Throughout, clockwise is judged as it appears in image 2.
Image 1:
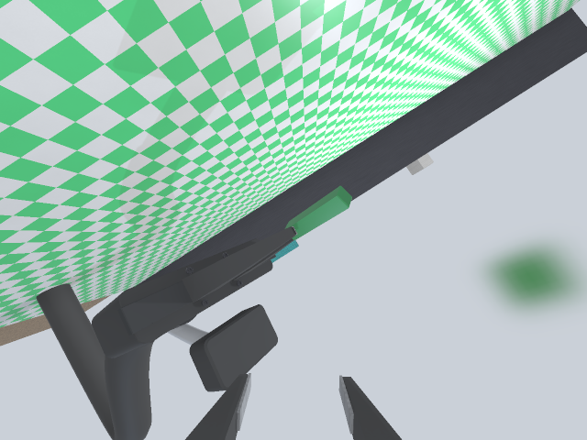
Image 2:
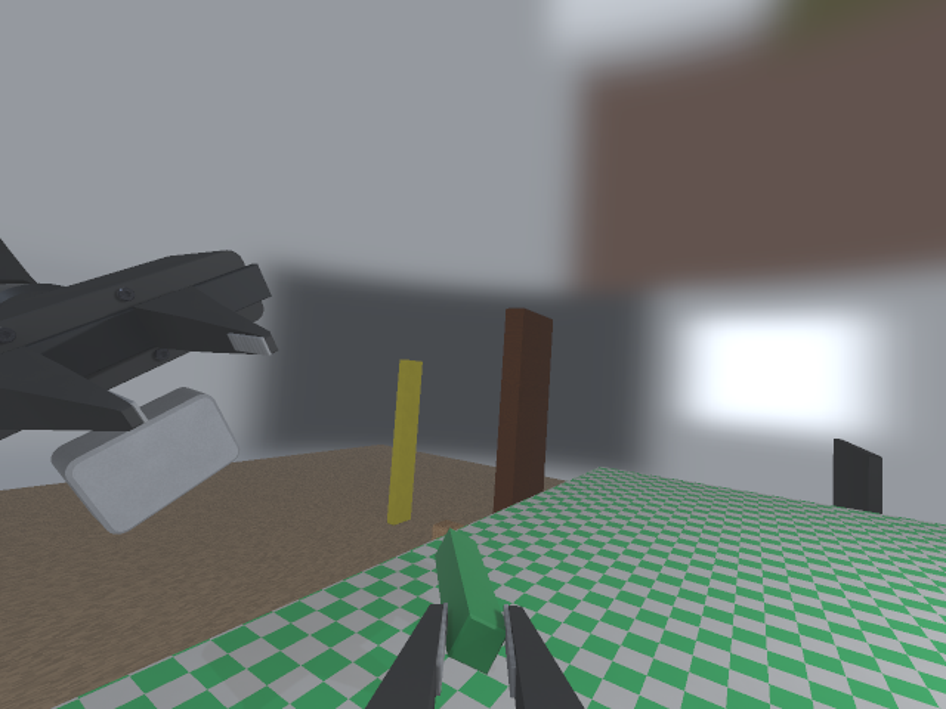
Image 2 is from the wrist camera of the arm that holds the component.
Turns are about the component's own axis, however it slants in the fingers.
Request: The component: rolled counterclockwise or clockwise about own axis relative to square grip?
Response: Clockwise
